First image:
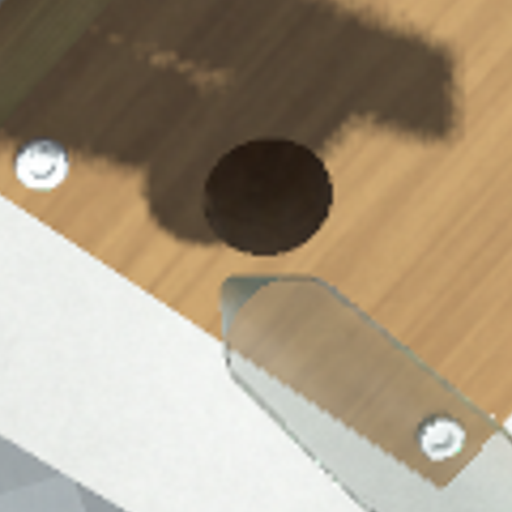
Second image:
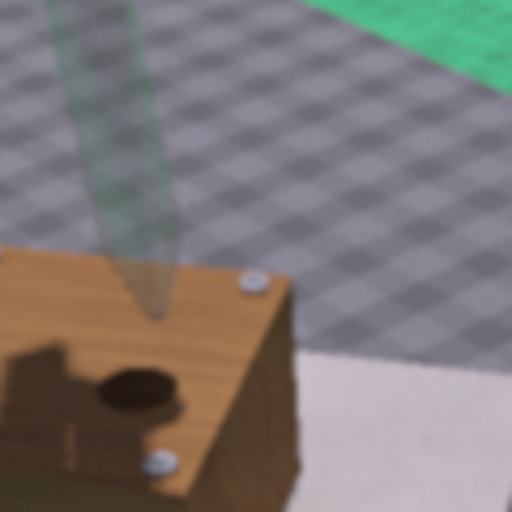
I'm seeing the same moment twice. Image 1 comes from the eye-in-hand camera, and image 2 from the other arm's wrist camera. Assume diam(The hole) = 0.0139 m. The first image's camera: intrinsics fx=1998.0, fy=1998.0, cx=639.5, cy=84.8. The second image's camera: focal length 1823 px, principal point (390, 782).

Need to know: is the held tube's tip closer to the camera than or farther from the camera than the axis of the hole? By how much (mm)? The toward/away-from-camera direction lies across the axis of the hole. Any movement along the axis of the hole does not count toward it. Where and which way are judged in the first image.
Farther, 2 mm
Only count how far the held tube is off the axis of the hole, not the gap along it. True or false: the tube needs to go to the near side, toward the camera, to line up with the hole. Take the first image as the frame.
True
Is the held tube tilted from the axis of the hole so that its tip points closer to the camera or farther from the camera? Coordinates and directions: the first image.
Closer
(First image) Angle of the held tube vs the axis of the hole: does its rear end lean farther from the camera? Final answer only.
Yes
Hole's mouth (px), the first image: (268, 197)
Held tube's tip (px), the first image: (234, 289)
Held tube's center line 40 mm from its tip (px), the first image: (436, 471)
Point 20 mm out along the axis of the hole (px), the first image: (291, 277)
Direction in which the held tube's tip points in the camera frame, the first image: [-0.59, -0.31, 0.75]
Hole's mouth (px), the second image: (137, 388)
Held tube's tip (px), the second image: (158, 317)
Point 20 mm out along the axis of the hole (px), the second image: (123, 281)
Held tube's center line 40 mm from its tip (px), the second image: (99, 53)
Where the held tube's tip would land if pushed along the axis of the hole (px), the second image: (167, 398)
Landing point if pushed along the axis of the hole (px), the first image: (220, 228)
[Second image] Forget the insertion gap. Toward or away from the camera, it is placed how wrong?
Too much toward the camera
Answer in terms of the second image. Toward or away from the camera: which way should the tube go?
Away from the camera
